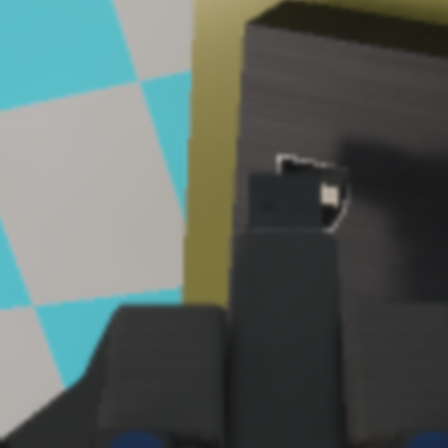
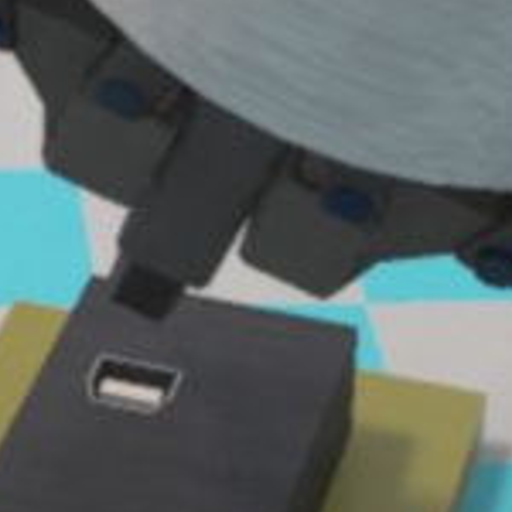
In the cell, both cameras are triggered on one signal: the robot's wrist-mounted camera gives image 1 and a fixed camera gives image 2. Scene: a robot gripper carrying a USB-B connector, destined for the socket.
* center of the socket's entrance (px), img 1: [311, 194]
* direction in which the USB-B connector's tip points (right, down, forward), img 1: [0.00, -0.70, 0.71]
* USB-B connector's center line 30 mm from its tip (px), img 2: [227, 136]
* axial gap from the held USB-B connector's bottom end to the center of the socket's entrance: 10.2 mm
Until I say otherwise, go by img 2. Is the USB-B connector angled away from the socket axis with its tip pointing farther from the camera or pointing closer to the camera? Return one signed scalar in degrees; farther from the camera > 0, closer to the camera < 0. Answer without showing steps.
23.9
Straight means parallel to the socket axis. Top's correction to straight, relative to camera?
23.9° away from the camera.
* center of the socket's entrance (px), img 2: [131, 384]
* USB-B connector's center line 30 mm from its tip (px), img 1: [285, 407]
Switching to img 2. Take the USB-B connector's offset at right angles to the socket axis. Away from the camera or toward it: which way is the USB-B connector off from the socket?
away
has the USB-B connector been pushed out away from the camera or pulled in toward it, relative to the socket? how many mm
pushed out away from the camera, 3.6 mm
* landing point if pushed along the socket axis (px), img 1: [314, 165]
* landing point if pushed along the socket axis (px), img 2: [140, 366]
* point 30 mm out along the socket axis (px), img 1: [213, 300]
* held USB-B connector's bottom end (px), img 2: [143, 287]
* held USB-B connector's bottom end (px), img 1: [285, 195]
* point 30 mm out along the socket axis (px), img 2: [138, 147]
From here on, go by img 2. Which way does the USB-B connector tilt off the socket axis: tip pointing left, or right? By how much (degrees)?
left, 15.3°
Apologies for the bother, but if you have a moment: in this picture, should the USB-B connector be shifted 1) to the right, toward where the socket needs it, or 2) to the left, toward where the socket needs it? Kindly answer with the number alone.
2
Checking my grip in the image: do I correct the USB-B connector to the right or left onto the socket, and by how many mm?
Left, 1.0 mm
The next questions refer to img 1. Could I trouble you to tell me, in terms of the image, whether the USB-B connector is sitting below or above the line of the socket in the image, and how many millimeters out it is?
Above, 3.7 mm
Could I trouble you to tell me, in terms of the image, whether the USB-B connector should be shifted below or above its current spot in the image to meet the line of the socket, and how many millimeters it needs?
Below, 3.7 mm
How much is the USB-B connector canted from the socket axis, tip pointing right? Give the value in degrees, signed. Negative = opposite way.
-19.0
